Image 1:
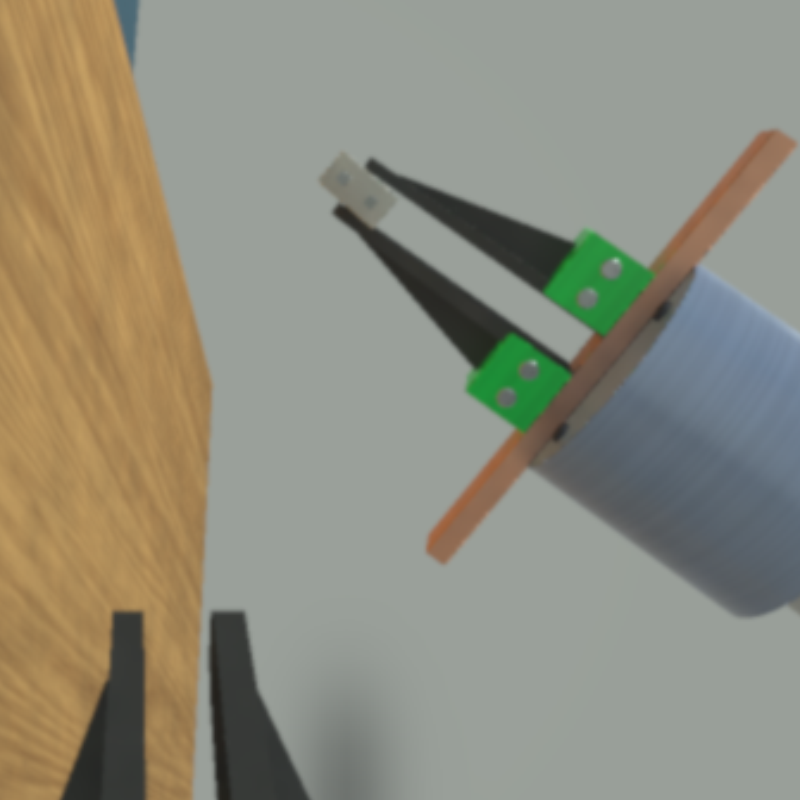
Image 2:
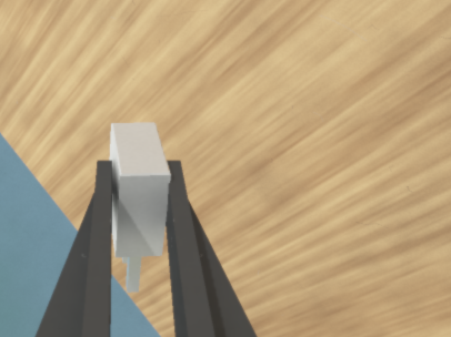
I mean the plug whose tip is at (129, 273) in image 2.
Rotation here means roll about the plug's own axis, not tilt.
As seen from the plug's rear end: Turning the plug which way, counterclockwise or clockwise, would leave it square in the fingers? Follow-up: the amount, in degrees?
Clockwise, 5.8°

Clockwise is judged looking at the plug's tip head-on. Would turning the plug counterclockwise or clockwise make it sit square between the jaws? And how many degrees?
Counterclockwise, 5.8°
